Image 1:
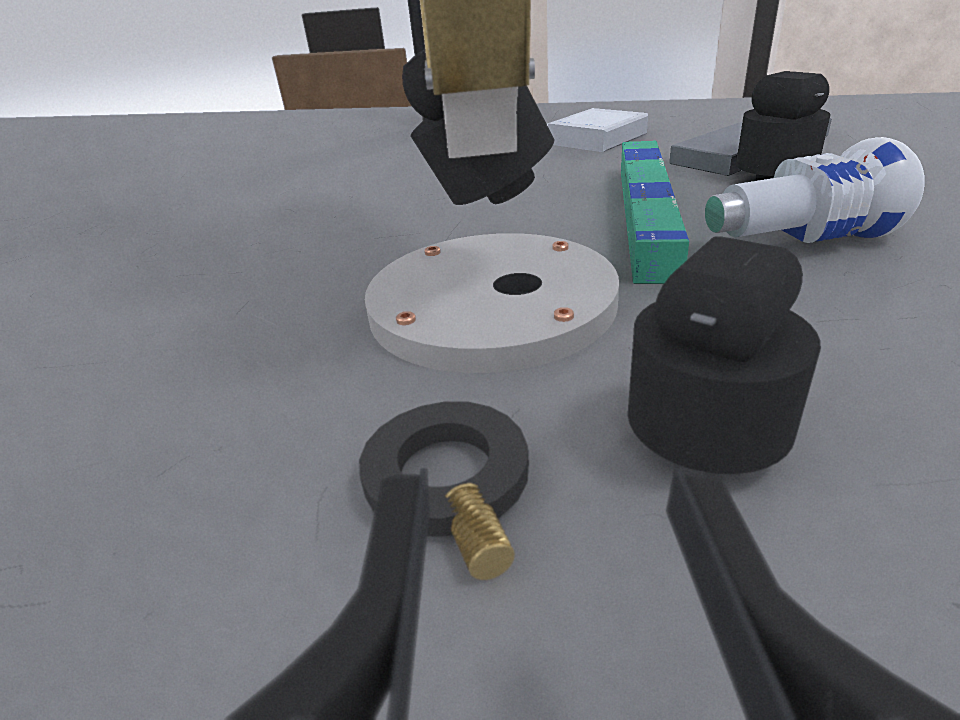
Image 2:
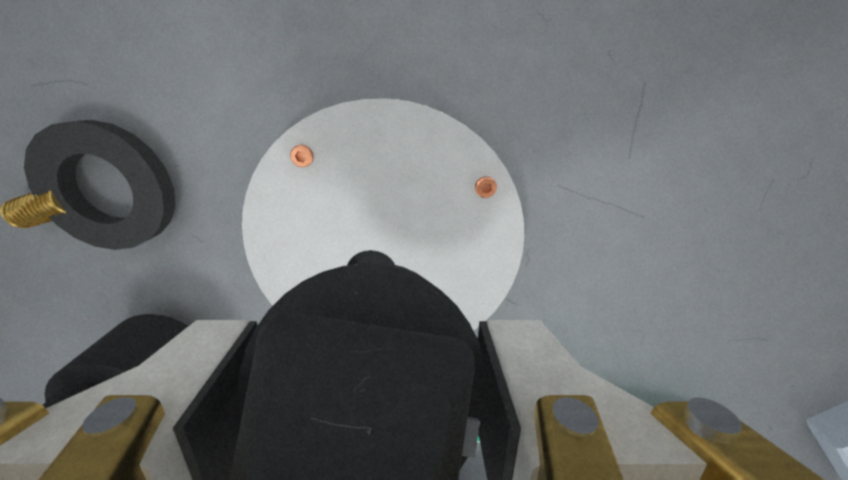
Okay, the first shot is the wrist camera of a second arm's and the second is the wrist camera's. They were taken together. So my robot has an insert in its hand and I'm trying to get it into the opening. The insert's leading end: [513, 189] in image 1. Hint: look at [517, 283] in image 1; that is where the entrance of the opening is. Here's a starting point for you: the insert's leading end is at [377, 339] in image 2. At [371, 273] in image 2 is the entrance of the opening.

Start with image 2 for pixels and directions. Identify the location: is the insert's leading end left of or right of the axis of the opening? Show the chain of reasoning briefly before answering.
Tip at [377, 339], opening at [371, 273]
Gap along the axis ≈ 31.8 mm
Pushed straight in, it lands at [386, 275]
Its miss has a component of 15.0 px right
Scale that way ≈ 3.01 px/mm
Offset = 15.0 / 3.01 = 5.0 mm
Answer: Right
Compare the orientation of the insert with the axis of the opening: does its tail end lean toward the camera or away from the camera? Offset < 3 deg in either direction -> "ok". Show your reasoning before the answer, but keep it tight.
If it were straight, the insert would be seen about 40° from end-on
It's seen about 13° from end-on
Its tail end leans 40 - 13 = 27° toward the camera, so its tip points away from the camera
Answer: Toward
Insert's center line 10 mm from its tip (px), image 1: [497, 163]
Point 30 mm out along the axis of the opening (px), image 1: [513, 200]
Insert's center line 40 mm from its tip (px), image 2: [358, 413]
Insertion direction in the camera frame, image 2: [0.00, -0.38, 0.92]
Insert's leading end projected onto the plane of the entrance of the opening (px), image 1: [517, 277]
